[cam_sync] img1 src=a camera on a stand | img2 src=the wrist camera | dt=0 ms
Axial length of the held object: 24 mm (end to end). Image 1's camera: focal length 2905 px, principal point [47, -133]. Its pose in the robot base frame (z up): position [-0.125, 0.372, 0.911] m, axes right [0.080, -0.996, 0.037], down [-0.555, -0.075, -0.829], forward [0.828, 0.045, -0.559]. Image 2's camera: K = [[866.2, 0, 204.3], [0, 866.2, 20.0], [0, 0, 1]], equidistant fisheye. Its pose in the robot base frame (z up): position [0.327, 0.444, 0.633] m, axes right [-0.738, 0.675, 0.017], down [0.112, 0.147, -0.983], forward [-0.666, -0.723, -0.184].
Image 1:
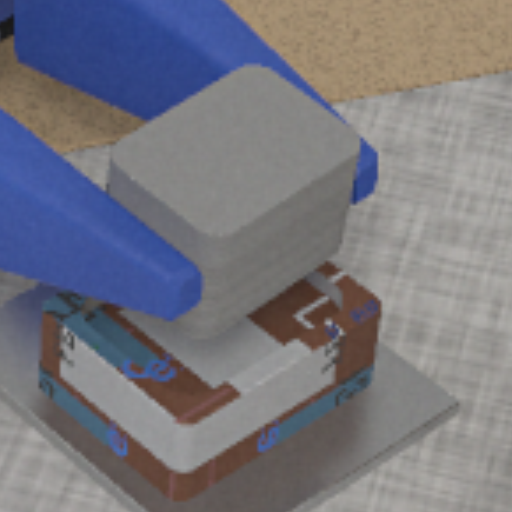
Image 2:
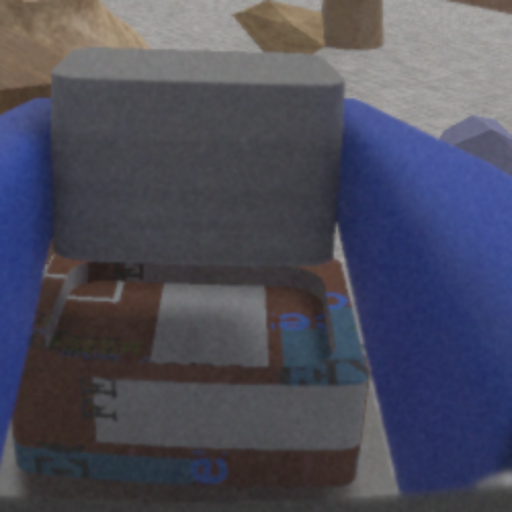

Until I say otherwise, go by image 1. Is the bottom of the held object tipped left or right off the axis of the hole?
Left
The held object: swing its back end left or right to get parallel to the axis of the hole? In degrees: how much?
3° left
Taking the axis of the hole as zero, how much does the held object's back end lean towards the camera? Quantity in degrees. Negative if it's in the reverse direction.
+4
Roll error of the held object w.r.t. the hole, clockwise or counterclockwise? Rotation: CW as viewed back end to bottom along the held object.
Counterclockwise
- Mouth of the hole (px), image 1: [213, 304]
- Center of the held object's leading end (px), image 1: [220, 249]
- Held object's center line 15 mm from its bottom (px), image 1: [230, 186]
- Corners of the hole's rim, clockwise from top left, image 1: [67, 307], [237, 211], [357, 301], [186, 405]
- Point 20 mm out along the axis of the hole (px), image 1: [221, 216]
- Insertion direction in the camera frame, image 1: [-0.04, 0.83, 0.56]
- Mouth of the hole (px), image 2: [192, 309]
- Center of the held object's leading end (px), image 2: [193, 229]
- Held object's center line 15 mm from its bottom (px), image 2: [196, 128]
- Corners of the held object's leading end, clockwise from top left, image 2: [74, 196], [311, 202], [338, 266], [47, 259]
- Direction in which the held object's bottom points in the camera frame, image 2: [-0.03, 0.99, 0.11]
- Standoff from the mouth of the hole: 13 mm
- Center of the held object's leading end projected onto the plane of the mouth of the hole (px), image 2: [192, 307]
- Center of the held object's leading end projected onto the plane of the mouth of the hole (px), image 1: [214, 305]
